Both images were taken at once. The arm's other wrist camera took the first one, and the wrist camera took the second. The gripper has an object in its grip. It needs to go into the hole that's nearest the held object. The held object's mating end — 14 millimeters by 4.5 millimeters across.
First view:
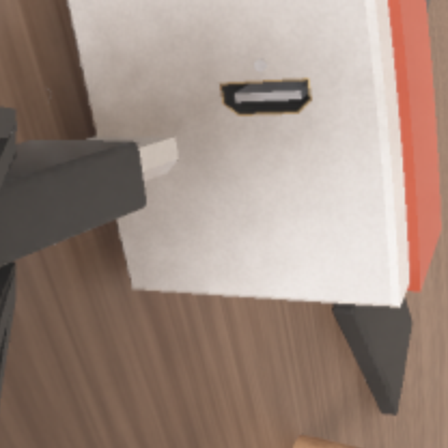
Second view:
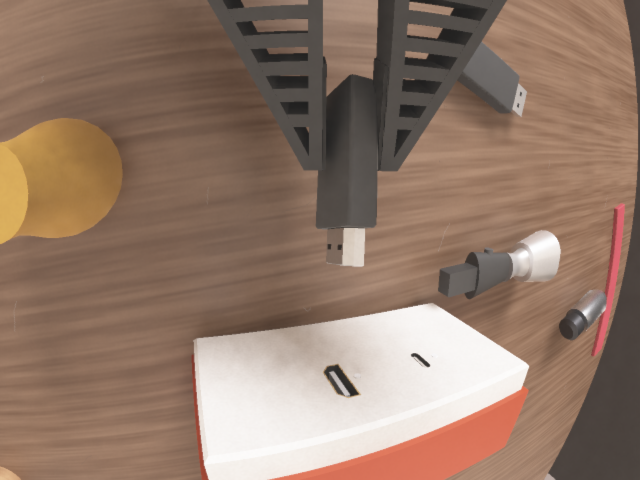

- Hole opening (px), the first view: (265, 97)
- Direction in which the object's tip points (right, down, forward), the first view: [0.63, -0.33, 0.70]
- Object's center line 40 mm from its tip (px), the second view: (346, 110)

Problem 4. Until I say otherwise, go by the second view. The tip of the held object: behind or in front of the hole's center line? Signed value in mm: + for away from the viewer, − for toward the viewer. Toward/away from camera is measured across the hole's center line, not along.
5.9
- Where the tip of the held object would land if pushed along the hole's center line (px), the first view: (231, 89)
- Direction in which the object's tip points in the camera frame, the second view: [-0.04, 1.00, -0.01]
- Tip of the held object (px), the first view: (137, 153)

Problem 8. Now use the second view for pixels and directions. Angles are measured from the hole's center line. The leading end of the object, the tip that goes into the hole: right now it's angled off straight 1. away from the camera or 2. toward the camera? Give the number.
2

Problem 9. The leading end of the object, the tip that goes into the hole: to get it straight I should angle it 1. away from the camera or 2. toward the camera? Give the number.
1
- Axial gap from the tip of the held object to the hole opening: 30.9 mm
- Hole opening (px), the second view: (339, 380)
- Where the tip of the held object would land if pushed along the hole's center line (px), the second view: (337, 368)
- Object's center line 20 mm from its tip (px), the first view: (9, 196)
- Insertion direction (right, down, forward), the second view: [-0.02, 0.97, 0.26]
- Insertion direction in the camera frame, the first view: [0.41, -0.46, 0.79]
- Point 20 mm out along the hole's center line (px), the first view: (215, 137)
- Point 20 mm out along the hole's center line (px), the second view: (343, 315)
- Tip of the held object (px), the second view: (342, 264)
